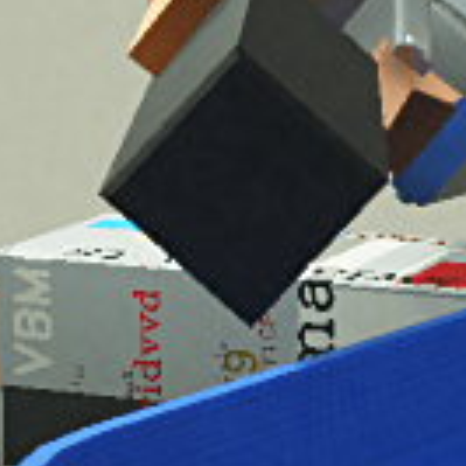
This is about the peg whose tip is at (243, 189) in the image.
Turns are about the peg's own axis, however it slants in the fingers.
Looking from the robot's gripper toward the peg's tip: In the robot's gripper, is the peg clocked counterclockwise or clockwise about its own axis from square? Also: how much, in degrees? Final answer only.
counterclockwise, 4°
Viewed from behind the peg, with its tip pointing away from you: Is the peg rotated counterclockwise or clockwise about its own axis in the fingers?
counterclockwise
